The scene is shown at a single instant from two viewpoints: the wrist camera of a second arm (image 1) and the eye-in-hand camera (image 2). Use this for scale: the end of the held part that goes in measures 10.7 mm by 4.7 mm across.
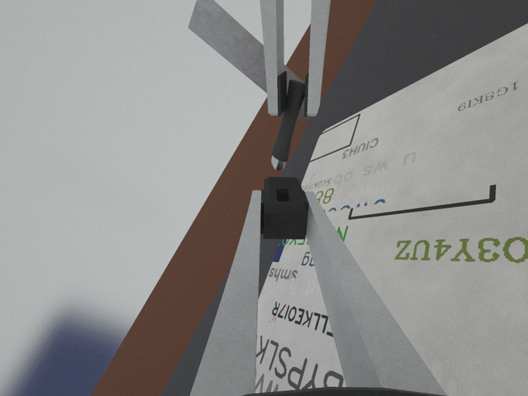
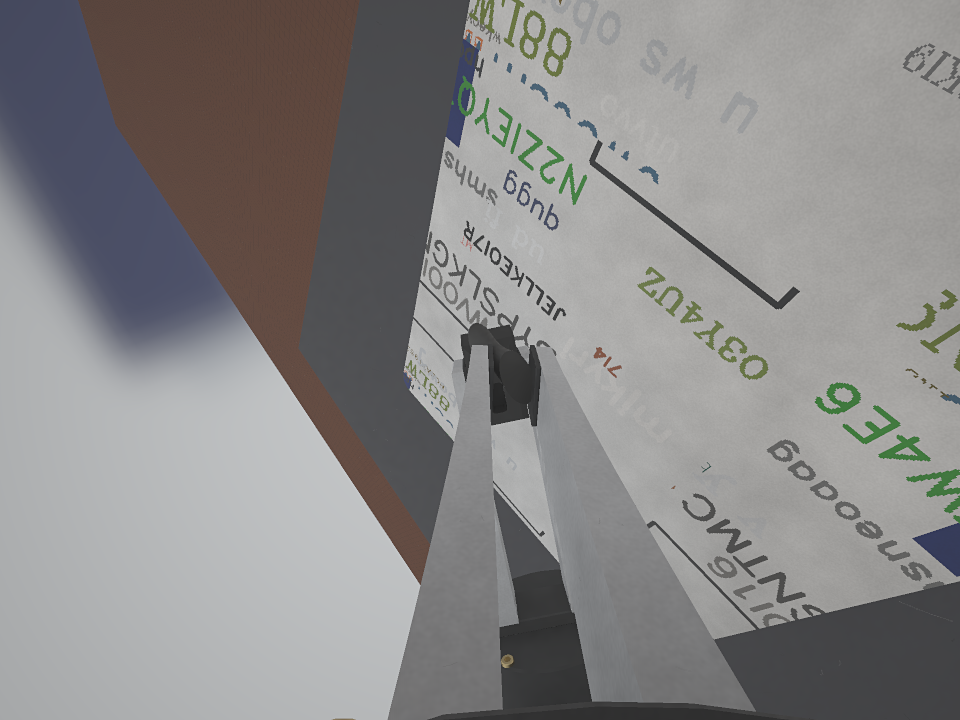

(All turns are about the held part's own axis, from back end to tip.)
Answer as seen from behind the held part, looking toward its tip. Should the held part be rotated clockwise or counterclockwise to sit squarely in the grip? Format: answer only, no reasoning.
Clockwise

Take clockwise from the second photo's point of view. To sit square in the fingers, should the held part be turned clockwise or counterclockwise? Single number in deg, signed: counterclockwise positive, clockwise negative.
-25

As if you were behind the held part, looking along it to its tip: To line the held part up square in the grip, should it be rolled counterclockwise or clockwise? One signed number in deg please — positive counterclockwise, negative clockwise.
-25
